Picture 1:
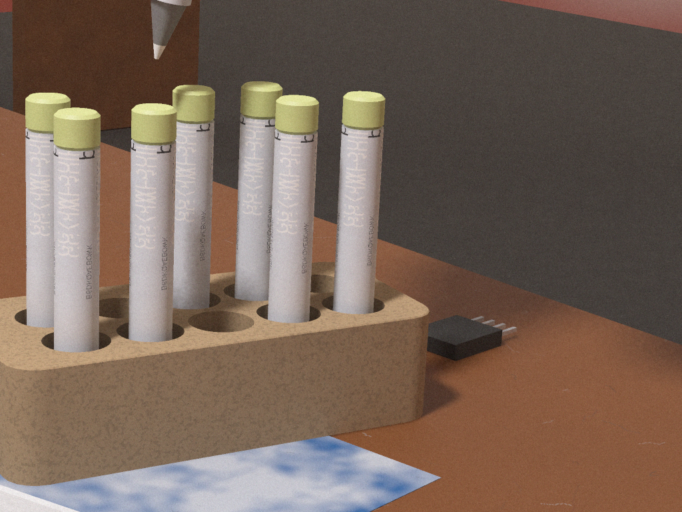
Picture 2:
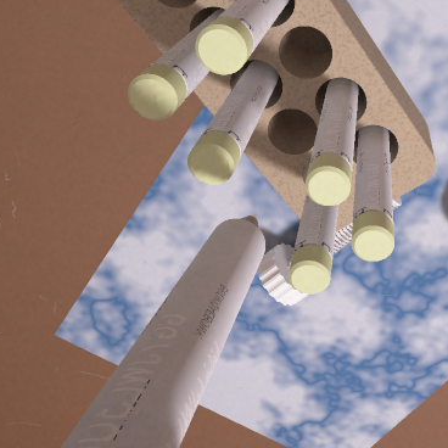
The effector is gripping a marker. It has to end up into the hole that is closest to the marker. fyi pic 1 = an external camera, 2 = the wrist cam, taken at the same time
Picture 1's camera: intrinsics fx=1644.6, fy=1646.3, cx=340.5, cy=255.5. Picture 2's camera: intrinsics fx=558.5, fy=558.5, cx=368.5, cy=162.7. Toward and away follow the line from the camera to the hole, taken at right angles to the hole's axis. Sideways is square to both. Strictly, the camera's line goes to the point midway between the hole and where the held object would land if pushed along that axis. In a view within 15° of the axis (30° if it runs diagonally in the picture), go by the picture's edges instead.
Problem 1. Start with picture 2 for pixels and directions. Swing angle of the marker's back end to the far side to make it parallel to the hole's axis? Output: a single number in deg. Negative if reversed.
10
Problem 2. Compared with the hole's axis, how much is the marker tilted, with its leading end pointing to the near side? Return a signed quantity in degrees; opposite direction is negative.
-10
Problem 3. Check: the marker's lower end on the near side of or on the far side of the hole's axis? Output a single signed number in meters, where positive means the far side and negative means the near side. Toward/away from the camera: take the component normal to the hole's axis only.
-0.0095
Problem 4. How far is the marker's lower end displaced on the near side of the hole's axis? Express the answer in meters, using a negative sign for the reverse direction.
0.0095
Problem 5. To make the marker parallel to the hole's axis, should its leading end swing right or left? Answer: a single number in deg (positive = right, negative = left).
-4
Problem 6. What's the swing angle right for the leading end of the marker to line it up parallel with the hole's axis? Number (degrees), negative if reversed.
-4
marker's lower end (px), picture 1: (156, 58)
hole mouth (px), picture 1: (120, 307)
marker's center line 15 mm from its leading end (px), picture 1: (167, 8)
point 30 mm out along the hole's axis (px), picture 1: (121, 213)
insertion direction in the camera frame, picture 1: [-0.05, 0.96, 0.28]
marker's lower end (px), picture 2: (253, 216)
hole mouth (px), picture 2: (292, 132)
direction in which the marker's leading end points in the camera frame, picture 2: [0.01, -0.27, 0.96]
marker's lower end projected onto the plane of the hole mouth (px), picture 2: (292, 108)
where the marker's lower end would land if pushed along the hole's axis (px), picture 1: (152, 310)
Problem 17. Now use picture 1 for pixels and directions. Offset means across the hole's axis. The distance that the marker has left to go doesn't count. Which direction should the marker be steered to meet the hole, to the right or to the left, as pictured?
It should be steered to the left.
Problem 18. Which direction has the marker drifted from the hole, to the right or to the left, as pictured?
It has drifted to the right.
